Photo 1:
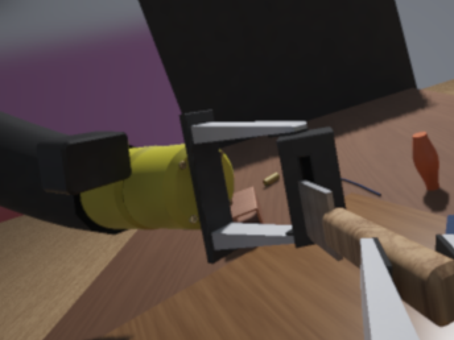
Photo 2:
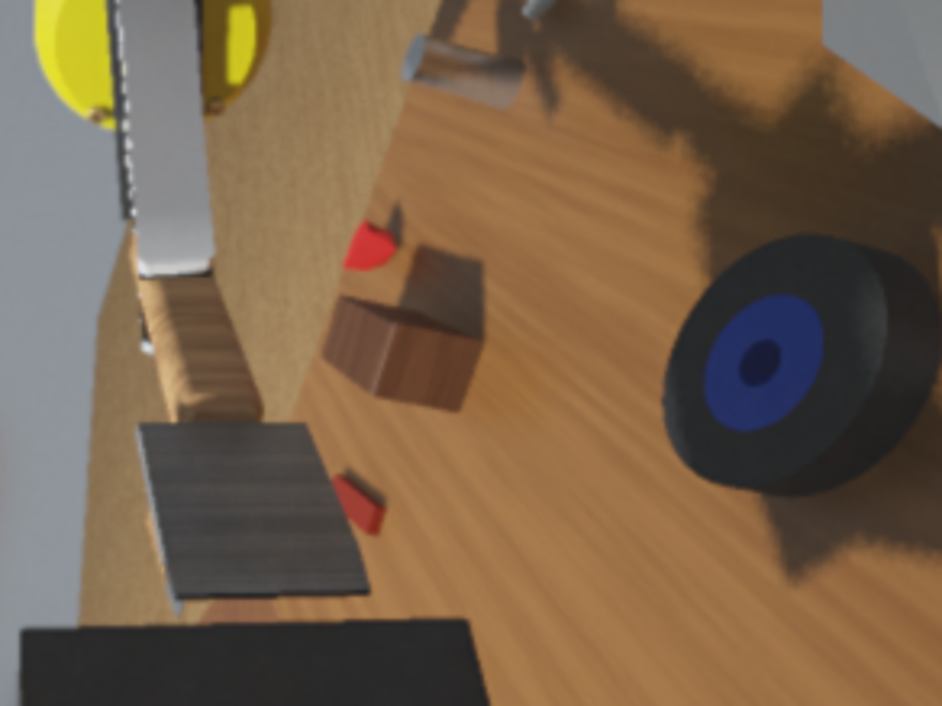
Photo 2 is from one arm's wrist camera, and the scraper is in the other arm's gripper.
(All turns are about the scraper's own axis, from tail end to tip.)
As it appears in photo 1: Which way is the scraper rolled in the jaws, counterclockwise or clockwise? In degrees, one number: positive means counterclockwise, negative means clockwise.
10
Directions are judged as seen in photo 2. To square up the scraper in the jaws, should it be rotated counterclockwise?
Yes
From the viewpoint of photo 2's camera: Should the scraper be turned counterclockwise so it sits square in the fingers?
Yes
